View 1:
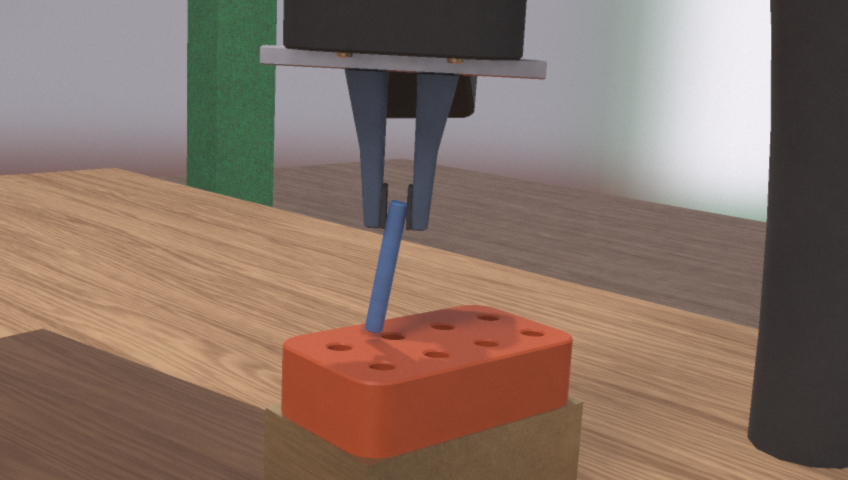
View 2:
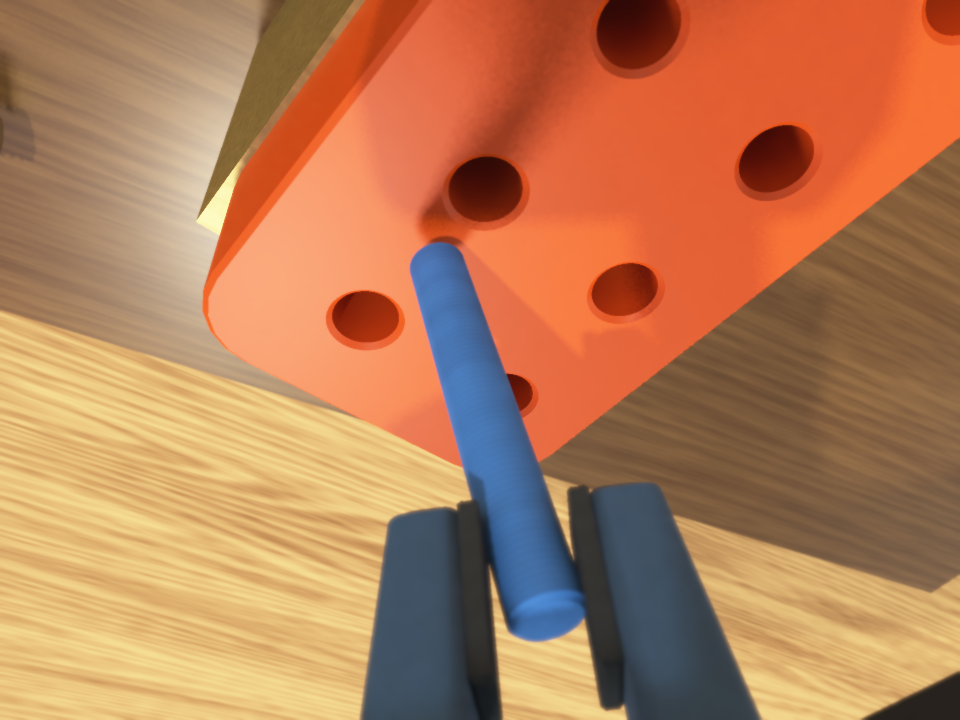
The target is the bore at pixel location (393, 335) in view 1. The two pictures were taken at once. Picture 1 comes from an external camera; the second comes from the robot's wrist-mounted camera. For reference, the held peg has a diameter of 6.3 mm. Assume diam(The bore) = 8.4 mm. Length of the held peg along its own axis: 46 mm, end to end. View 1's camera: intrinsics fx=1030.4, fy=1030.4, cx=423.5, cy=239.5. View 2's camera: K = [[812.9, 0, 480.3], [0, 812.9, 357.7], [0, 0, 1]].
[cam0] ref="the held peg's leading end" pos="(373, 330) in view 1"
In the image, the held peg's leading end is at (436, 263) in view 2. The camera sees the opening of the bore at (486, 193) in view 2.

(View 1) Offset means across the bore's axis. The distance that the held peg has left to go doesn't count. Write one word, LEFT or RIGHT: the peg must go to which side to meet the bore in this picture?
RIGHT
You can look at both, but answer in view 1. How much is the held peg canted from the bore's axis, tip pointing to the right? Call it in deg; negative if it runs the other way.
-9
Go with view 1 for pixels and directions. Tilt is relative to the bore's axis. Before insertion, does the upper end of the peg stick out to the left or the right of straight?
right
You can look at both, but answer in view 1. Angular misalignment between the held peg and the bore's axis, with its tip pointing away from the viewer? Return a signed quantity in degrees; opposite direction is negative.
1
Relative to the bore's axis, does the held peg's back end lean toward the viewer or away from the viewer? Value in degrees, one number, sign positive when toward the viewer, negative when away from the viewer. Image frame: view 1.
1
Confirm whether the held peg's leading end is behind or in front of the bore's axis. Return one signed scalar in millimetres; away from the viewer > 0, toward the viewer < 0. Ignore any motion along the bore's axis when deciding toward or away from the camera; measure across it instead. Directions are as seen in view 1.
-5.6
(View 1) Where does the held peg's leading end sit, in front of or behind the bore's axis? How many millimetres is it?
5.6 mm in front
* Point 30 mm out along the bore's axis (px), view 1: (397, 252)
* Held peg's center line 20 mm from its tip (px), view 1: (384, 275)
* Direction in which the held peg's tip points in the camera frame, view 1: [-0.20, 0.96, 0.22]
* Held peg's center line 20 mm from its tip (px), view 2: (474, 382)
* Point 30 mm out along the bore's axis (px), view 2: (512, 379)
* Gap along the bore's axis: 3.4 mm
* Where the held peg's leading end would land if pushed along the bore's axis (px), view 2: (435, 246)
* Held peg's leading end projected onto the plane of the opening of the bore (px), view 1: (372, 339)
